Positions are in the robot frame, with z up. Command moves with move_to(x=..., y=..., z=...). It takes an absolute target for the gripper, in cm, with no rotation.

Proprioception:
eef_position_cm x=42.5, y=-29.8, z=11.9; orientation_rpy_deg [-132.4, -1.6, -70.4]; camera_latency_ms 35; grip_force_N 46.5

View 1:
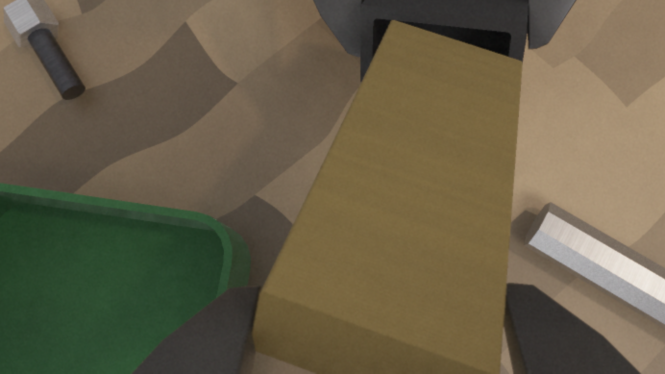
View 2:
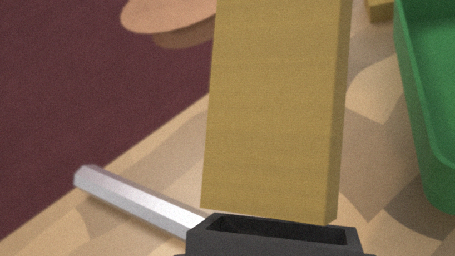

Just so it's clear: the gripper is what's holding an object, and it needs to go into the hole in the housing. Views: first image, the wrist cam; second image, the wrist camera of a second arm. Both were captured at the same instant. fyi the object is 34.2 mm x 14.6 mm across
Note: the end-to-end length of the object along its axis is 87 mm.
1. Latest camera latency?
35 ms
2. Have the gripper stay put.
move_to(x=42.5, y=-29.8, z=11.9)
